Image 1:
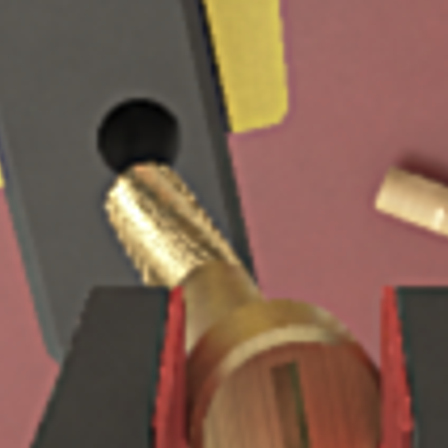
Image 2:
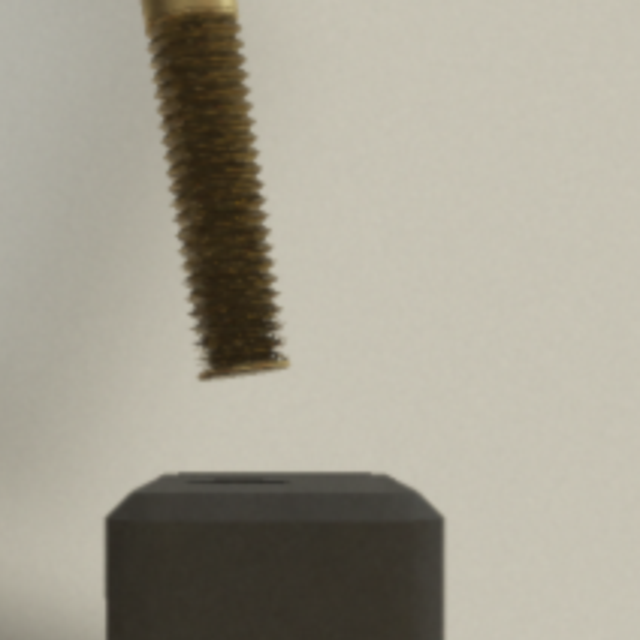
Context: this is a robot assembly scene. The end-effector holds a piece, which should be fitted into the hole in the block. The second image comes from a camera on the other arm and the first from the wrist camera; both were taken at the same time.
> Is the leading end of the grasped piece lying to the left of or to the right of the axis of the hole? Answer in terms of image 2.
right

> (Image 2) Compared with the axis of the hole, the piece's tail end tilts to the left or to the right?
left

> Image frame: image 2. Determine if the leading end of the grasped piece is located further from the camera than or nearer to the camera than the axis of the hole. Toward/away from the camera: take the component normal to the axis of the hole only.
further
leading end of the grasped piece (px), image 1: [146, 202]
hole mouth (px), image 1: [139, 139]
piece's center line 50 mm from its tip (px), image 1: [276, 400]
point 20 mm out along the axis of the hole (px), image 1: [149, 203]
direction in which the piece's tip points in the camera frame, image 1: [-0.26, -0.37, 0.89]
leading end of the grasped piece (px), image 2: [244, 374]
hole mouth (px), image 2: [236, 481]
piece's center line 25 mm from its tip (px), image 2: [199, 69]
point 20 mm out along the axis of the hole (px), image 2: [236, 227]
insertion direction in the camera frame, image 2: [0.00, 1.00, 0.02]
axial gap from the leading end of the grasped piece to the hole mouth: 8.5 mm
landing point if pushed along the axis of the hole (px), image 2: [244, 480]
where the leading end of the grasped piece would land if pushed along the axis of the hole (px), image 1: [142, 175]

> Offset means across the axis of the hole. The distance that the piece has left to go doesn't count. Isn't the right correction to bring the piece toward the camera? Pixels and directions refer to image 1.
Yes
